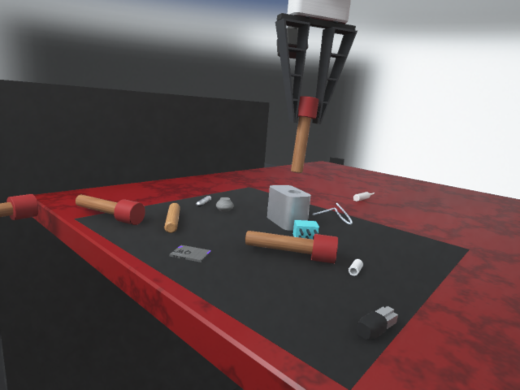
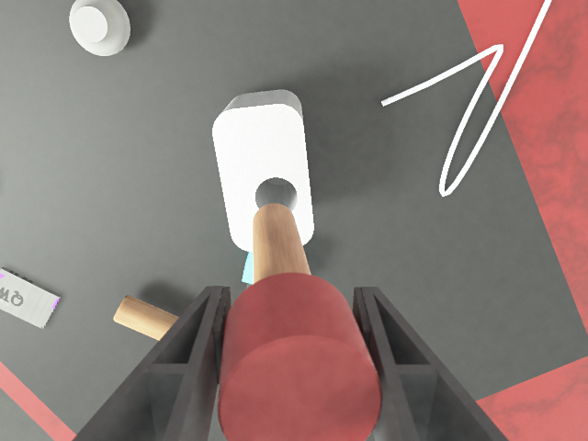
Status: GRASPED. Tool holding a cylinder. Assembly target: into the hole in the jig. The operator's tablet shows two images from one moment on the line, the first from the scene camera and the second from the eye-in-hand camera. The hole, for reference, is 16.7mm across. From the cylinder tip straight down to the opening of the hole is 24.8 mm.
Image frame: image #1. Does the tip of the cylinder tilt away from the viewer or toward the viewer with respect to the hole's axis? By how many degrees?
Toward, 6 deg
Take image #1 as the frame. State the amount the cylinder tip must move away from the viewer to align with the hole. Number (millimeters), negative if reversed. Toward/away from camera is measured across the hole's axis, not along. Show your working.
Image #1: tip at (296, 172), hole at (294, 191)
Image #2: tip at (273, 222), hole at (276, 197)
Let g be the gap along the axis, d the offset away from image #1's camera, and s the offset to the right in image #1
s ≈ 0.0 mm
In image #1 it looks 24.1 mm out along the axis: 0.97 g + 0.23 d = 24.1
In image #2 it looks 8.5 mm out along the axis: 0.35 g - 0.88 d + 0.32 s = 8.5
Solving: g = 24.8 mm, d = 0.2 mm
So: -0.2
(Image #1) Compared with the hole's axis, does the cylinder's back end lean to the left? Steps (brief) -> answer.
Tip at (296, 172)
50 mm back along its center line: (303, 130)
If it were straight, that would be at (301, 130)
The difference has a component of 2.0 px to the right
At about 0.84 px/mm, that's 2.0 / 0.84 = 2.4 mm
Its back end leans asin(2.4 / 50) = 3° that way, so its tip points to the left
So: No
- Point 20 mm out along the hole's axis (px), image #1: (296, 176)
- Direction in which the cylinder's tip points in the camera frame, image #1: [-0.14, 0.98, 0.15]
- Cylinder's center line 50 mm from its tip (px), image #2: (284, 292)
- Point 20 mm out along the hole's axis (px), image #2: (274, 217)
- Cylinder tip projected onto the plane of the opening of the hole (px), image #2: (276, 197)
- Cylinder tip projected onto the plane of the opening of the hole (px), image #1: (294, 191)
